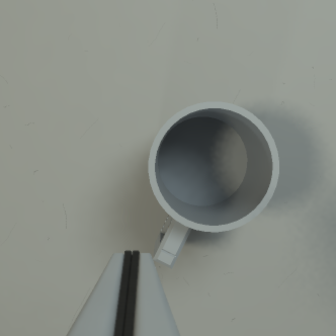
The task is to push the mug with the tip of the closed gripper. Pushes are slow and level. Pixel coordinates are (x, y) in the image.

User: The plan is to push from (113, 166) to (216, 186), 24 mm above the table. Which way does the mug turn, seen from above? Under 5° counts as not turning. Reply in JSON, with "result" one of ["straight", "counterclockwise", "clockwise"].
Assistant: {"result": "counterclockwise"}
